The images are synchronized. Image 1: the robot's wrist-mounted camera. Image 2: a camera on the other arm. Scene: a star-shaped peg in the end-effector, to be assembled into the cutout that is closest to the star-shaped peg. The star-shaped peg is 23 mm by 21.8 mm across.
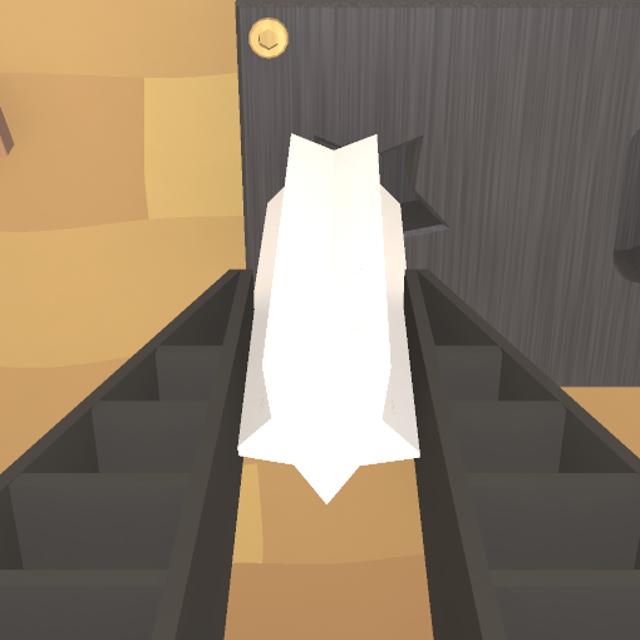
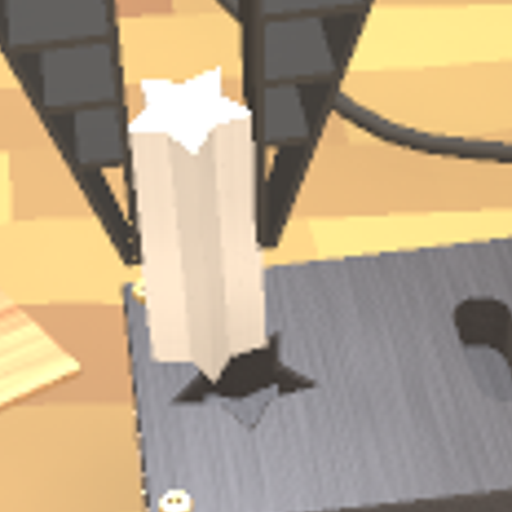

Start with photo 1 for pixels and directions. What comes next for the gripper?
Tilt the star-shaped peg's rear end 6° nearer to the camera, pivoting on its tip. Shift the star-shaped peg 5.6 mm to the right and 6.5 mm further from the camera. Then push it straight in.

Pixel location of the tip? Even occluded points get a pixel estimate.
(333, 185)

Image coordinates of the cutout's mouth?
(367, 203)

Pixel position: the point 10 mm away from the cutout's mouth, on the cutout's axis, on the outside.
(369, 227)

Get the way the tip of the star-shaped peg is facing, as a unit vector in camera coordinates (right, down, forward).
[0.02, -0.50, 0.87]

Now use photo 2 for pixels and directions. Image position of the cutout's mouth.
(241, 377)

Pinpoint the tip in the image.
(207, 339)

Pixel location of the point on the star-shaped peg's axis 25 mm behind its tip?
(199, 249)

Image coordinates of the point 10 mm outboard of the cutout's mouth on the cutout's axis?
(239, 340)

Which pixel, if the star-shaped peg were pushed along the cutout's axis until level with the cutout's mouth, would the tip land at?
(209, 361)

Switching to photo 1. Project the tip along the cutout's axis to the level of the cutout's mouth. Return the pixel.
(333, 171)

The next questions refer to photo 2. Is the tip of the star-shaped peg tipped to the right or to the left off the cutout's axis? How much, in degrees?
1° right
